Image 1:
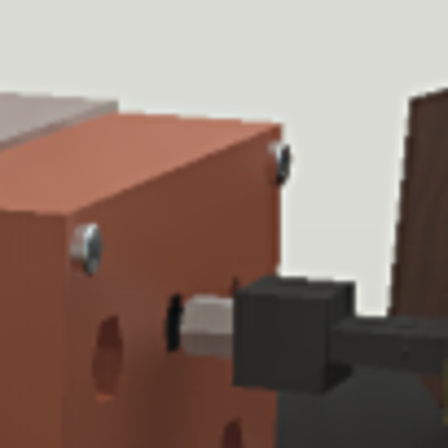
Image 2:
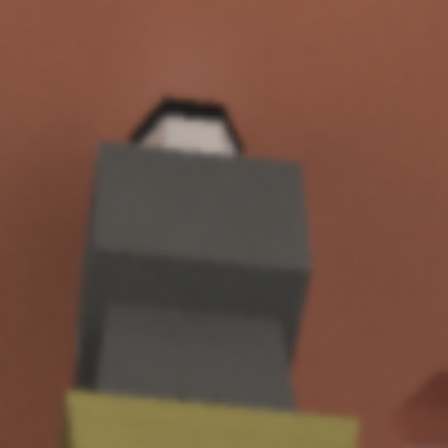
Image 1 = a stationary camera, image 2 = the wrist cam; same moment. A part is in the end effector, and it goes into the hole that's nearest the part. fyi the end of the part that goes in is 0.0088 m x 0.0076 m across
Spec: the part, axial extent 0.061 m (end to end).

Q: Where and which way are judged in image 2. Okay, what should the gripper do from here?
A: It's lined up and straight, so slide it straight in.
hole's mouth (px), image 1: (174, 323)
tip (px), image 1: (189, 324)
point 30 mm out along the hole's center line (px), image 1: (379, 340)
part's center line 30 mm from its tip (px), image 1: (394, 342)
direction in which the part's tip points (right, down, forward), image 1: [-0.94, -0.09, 0.33]
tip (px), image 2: (186, 160)
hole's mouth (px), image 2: (186, 143)
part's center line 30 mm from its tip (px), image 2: (191, 411)
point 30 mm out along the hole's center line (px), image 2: (191, 389)
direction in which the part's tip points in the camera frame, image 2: [-0.02, -0.63, 0.78]
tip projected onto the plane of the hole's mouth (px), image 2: (186, 144)
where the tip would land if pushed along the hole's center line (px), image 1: (174, 323)
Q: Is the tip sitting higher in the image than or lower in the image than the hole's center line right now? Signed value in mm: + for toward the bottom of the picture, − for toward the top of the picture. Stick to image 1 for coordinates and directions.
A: 0
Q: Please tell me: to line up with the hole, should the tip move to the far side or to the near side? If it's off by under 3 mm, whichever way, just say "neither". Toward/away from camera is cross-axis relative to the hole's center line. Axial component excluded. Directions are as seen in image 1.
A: neither
